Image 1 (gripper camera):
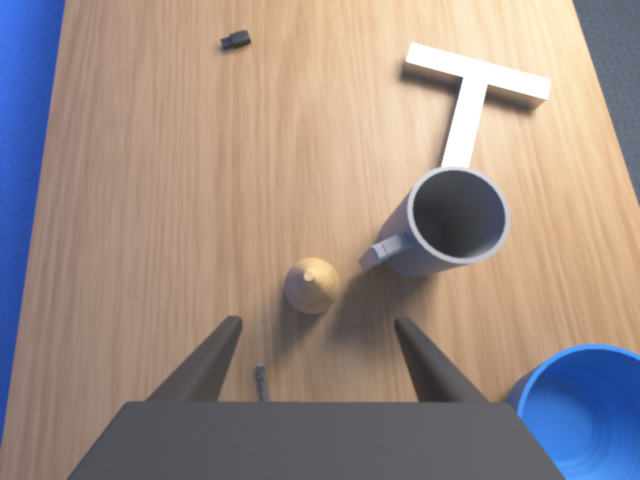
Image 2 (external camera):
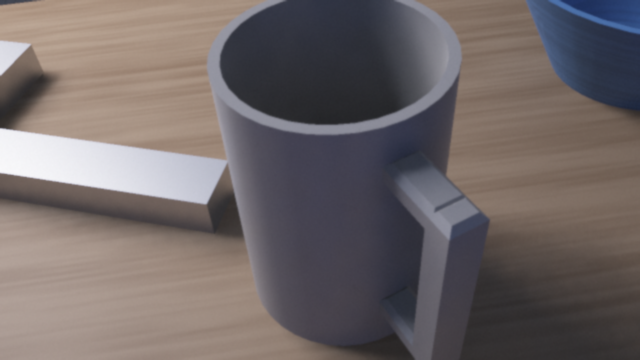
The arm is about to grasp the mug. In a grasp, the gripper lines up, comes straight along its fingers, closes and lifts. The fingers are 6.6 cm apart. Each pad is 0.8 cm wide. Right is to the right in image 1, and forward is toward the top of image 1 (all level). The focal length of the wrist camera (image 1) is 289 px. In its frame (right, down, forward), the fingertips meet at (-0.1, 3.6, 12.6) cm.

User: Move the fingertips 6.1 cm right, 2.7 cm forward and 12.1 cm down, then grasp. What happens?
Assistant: The fingers miss it, and close on air.

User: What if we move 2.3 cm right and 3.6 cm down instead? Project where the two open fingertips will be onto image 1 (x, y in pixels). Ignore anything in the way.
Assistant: (301, 318) and (419, 319)

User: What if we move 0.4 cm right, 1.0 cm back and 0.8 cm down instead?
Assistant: (255, 344) and (400, 344)

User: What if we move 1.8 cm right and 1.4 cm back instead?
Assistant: (282, 357) and (438, 358)

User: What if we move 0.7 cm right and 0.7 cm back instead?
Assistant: (258, 338) and (411, 339)

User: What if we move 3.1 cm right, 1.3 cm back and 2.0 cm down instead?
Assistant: (314, 348) and (449, 348)

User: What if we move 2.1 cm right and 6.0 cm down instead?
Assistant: (299, 316) and (403, 317)

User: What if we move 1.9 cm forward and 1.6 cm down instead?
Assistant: (253, 282) and (383, 283)

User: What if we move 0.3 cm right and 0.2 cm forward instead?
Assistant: (249, 317) and (400, 317)
